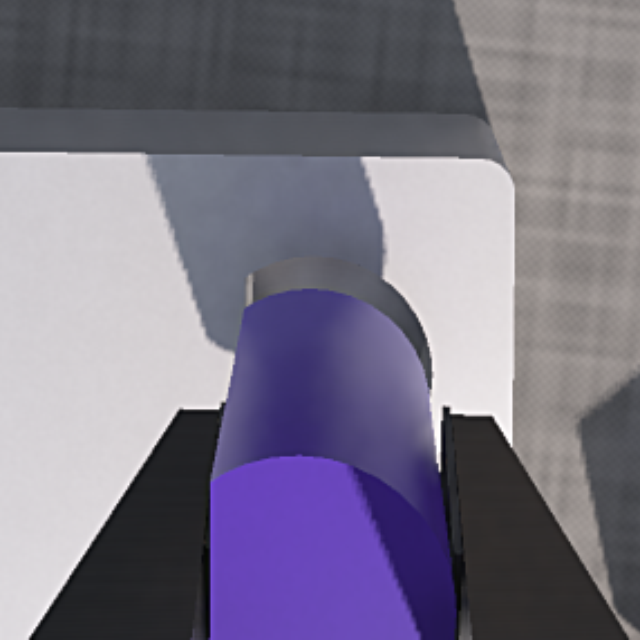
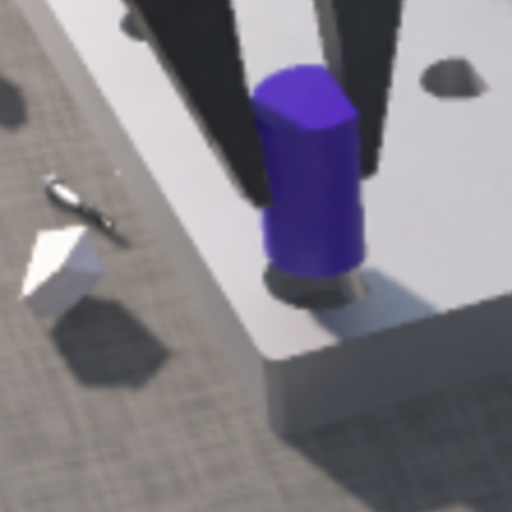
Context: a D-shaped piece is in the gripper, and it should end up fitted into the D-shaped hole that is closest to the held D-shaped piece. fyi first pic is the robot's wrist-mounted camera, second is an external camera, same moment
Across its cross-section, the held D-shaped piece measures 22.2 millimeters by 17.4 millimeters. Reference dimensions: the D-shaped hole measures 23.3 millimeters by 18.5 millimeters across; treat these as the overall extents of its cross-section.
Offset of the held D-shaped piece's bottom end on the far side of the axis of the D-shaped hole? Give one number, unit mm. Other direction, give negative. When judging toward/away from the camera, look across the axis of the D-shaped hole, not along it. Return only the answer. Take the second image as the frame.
0.2
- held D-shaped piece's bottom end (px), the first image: [311, 405]
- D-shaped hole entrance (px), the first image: [314, 372]
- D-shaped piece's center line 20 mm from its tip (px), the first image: [304, 509]
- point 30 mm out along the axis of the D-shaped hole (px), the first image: [305, 523]
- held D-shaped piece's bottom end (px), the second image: [319, 243]
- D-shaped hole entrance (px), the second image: [321, 274]
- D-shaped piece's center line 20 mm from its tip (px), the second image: [313, 160]
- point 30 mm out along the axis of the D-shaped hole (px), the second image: [311, 149]
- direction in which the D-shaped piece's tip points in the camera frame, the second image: [0.08, 0.77, 0.64]
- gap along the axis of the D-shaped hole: 7.4 mm
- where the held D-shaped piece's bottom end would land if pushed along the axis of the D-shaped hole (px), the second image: [322, 273]
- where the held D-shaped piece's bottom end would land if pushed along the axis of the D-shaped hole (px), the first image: [312, 374]
